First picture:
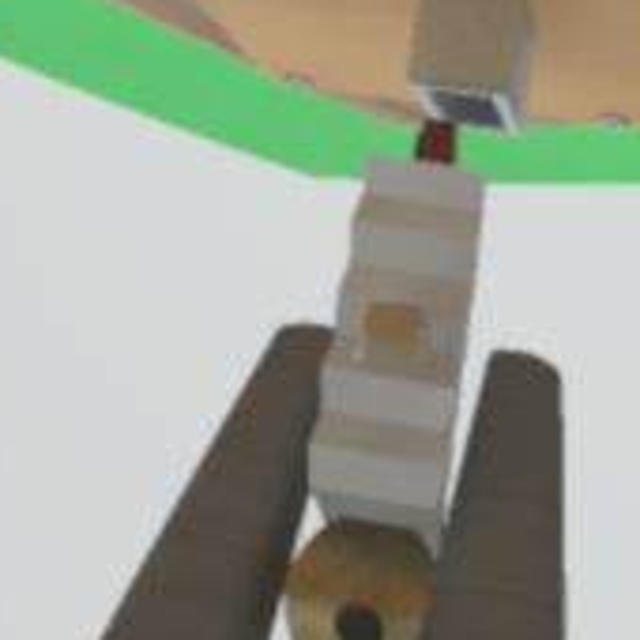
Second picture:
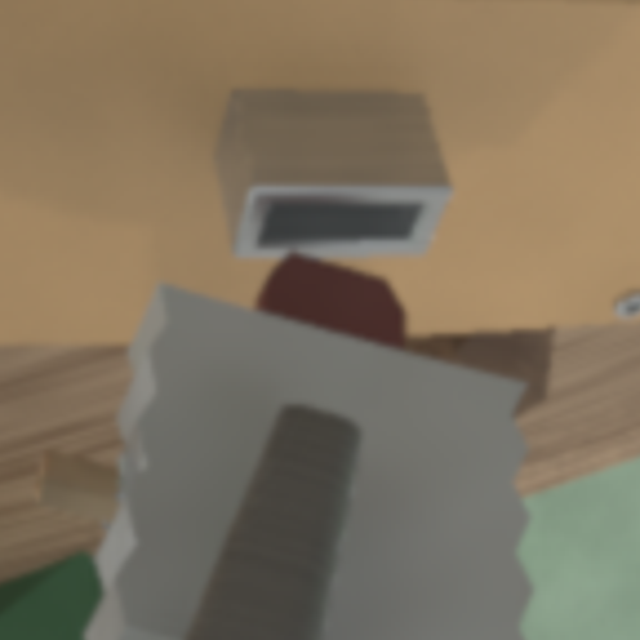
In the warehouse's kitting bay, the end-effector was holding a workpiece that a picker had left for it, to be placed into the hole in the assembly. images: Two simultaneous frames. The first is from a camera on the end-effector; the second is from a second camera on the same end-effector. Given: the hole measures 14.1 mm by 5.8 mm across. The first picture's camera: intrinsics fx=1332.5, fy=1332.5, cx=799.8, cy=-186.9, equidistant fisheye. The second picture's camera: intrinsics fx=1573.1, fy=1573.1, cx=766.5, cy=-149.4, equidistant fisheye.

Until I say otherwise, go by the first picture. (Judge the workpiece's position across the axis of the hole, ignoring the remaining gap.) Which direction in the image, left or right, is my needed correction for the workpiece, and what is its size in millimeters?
Right, 2.3 mm
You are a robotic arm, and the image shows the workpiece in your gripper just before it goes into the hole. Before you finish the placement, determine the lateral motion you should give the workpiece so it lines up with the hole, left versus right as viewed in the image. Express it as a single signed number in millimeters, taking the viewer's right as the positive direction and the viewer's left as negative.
+2.3 mm
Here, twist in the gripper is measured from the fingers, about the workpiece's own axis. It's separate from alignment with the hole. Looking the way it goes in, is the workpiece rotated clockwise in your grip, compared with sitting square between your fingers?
Yes
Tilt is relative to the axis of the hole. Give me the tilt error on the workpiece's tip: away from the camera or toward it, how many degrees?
Away from the camera, 16°
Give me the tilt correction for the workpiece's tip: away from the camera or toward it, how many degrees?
Toward the camera, 16°
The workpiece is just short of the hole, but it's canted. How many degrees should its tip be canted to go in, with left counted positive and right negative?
+2°
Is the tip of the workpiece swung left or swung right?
It's swung right.
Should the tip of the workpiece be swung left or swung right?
It should be swung left.
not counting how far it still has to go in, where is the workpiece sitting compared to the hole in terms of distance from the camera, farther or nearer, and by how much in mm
nearer, 0.8 mm
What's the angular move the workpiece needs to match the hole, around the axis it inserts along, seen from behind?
7 degrees counterclockwise
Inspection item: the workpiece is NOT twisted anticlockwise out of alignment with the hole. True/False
True
